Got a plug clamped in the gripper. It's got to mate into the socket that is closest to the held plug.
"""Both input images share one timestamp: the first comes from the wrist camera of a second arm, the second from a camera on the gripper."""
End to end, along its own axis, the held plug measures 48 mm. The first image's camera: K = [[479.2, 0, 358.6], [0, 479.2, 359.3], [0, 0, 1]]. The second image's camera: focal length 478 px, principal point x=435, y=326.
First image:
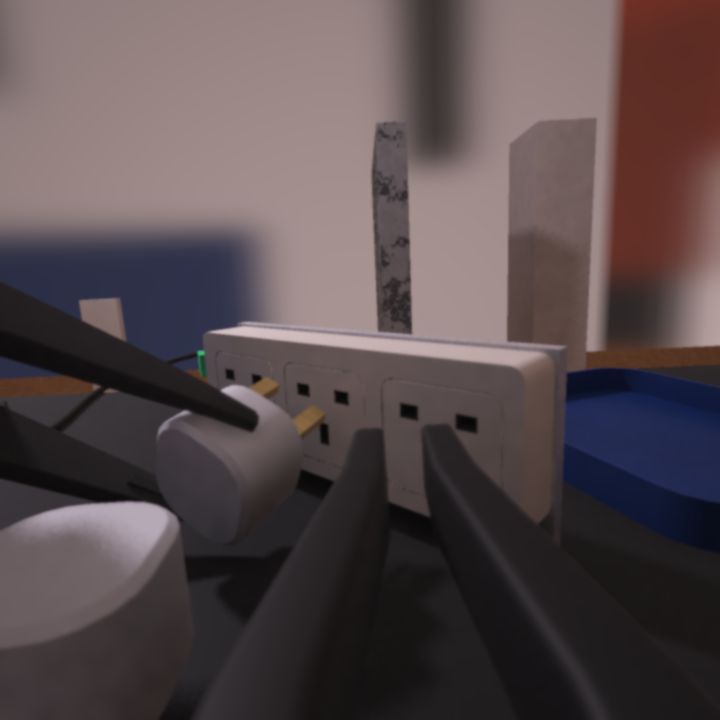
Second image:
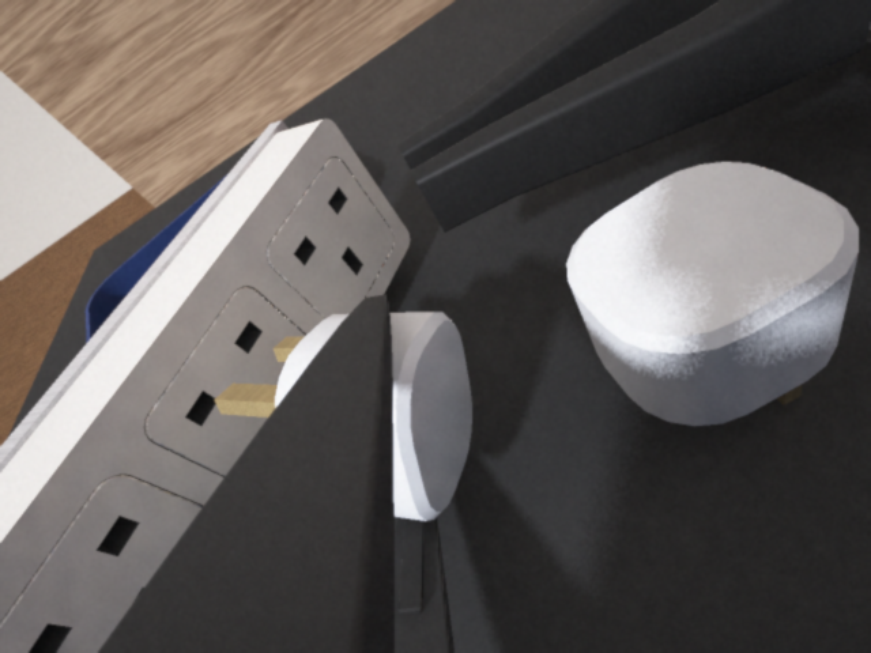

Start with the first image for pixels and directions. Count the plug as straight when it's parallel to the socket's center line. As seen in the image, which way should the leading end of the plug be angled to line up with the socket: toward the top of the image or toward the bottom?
bottom
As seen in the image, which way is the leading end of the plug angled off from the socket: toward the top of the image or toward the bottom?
top
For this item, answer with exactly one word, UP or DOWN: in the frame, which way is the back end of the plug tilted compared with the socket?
DOWN
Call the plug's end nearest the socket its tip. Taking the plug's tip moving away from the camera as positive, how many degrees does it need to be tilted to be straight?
-6°
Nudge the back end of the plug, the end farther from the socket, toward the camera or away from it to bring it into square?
Away from it
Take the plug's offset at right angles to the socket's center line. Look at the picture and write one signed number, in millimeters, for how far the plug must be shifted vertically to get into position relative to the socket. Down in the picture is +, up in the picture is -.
+3.9 mm
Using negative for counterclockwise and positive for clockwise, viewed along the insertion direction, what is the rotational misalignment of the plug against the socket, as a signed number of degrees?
+27°
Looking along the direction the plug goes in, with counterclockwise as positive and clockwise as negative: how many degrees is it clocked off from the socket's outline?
-27°
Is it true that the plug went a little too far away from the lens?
Yes
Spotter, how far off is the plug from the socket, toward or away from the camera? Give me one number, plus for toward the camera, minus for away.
-2.4 mm
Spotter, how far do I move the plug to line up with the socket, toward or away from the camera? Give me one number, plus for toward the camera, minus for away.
+2.4 mm
